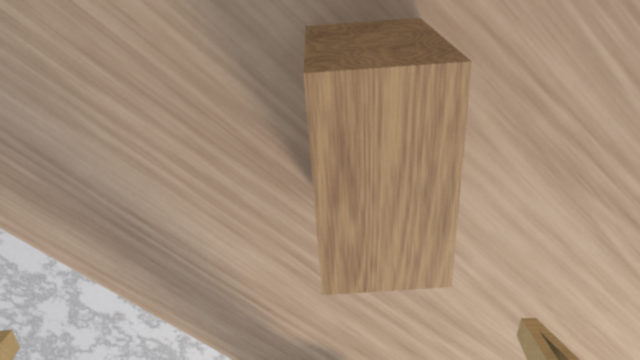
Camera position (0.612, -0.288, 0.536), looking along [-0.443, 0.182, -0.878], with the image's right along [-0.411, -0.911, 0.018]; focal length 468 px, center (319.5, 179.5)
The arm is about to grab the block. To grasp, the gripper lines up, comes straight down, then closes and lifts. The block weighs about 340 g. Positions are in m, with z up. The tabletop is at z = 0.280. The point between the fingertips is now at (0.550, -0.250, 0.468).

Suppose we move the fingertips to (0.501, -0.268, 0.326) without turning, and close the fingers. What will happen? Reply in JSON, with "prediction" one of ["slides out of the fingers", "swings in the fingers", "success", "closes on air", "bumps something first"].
{"prediction": "success"}

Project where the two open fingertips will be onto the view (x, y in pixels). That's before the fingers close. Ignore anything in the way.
(267, 171) and (466, 167)
